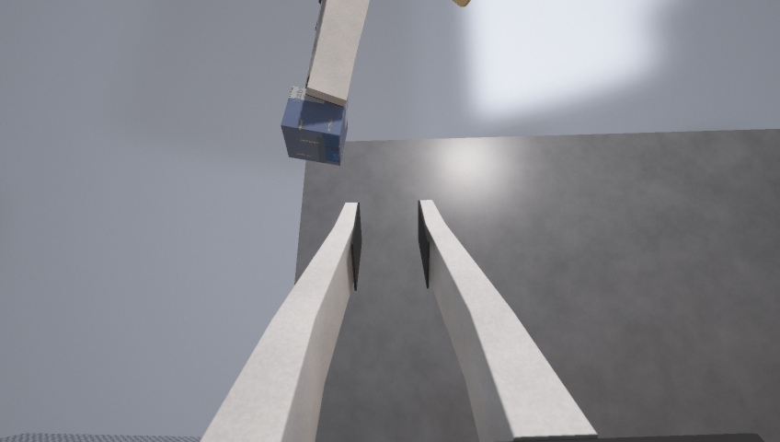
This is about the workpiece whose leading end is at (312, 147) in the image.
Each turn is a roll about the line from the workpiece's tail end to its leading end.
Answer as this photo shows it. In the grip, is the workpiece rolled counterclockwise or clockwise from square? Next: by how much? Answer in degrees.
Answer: Counterclockwise, 15°

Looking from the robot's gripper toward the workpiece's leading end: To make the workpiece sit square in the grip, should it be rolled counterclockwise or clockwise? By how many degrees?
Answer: Counterclockwise, 15°

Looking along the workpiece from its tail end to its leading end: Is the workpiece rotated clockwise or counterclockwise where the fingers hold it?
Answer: Clockwise

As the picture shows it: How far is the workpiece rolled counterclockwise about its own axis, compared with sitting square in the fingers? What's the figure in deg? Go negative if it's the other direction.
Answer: 15
